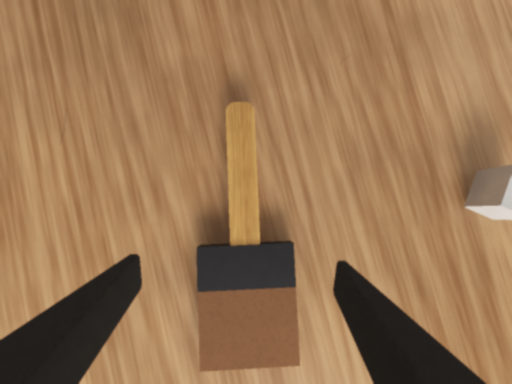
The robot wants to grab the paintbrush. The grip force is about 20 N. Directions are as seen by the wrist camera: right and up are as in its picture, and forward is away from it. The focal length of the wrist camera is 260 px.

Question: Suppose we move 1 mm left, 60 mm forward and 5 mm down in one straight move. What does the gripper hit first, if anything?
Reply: The table

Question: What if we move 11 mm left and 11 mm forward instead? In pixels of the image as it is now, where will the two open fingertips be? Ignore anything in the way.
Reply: (128, 263) and (306, 269)

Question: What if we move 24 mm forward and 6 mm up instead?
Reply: (160, 246) and (321, 251)
